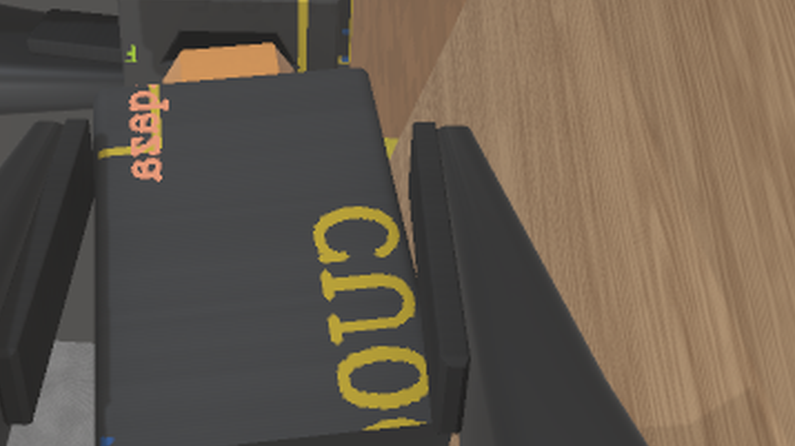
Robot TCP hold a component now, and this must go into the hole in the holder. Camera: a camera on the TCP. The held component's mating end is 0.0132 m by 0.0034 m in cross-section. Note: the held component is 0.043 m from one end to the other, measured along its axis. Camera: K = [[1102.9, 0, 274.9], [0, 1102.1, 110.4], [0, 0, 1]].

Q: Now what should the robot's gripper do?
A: Swing the component's tail end 11 deg left and 12 deg towards the camera, pivoting on its tip. Then push it straight in.
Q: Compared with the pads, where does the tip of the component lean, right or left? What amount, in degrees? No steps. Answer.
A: 8 deg left
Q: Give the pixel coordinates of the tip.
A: [227, 58]
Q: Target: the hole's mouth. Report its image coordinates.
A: [229, 49]
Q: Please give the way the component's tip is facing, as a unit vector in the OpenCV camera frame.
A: [-0.11, -0.73, 0.67]
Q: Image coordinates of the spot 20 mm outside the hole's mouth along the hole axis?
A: [211, 167]
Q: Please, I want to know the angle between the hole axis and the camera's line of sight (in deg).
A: 31
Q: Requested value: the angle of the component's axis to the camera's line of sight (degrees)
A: 45
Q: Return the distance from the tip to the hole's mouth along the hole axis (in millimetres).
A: 1.8
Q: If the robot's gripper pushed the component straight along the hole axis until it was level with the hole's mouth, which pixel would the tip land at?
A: [229, 48]
